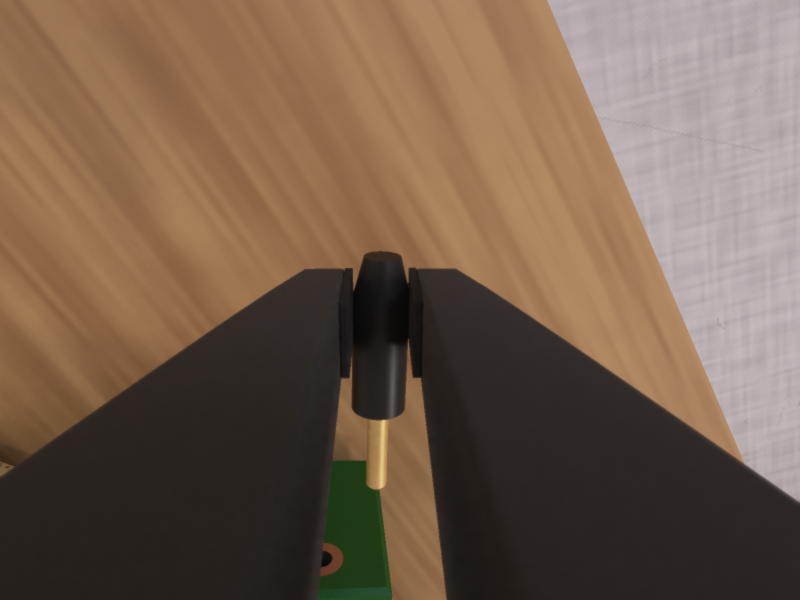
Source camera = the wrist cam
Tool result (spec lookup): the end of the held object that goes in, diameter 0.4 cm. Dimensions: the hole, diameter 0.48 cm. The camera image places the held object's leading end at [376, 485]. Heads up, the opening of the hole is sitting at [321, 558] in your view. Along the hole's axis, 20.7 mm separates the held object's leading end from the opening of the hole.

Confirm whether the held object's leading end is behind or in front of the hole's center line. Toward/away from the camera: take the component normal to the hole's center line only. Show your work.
Tip at [376, 485], hole at [321, 558]
Gap along the axis ≈ 20.7 mm
Pushed straight in, it lands at [371, 566]
Its miss has a component of 6.7 px toward the viewer
Scale that way ≈ 3.56 px/mm
Offset = 6.7 / 3.56 = 1.9 mm
Final answer: In front
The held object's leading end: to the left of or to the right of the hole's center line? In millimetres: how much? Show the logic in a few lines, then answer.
Tip at [376, 485], hole at [321, 558]
Gap along the axis ≈ 20.7 mm
Pushed straight in, it lands at [371, 566]
Its miss has a component of 50.6 px to the right
Scale that way ≈ 4.71 px/mm
Offset = 50.6 / 4.71 = 10.7 mm
Final answer: 10.7 mm right
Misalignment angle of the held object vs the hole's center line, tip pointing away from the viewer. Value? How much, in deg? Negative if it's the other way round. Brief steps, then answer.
If it were straight, the held object would be seen about 52° from end-on
It's seen about 53° from end-on
Its tail end leans 53 - 52 = 1° away from the viewer, so its tip points toward the viewer
Final answer: -1
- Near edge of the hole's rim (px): [320, 567]
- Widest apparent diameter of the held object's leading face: 14 px
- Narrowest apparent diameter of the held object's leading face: 9 px
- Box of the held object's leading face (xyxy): [369, 480, 383, 489]
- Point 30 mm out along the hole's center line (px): [323, 438]
